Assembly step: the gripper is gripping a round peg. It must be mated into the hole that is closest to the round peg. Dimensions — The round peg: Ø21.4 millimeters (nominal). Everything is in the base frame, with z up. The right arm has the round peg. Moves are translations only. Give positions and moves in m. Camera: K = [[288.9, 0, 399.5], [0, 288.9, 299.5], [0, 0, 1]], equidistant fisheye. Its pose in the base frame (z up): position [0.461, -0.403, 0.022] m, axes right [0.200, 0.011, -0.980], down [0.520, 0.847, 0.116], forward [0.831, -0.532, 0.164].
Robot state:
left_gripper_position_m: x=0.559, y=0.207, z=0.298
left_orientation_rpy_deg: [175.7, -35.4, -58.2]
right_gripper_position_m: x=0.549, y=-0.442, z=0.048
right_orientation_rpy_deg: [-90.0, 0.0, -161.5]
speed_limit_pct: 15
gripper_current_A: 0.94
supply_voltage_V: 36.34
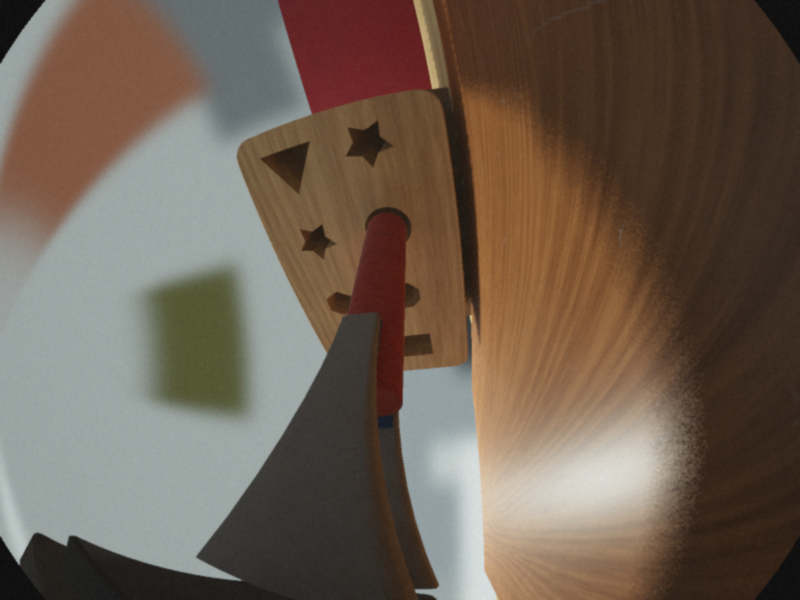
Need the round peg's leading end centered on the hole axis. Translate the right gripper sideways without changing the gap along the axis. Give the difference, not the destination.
x=0.001, y=0.000, z=0.000
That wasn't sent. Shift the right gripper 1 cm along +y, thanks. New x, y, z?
x=0.549, y=-0.432, z=0.048
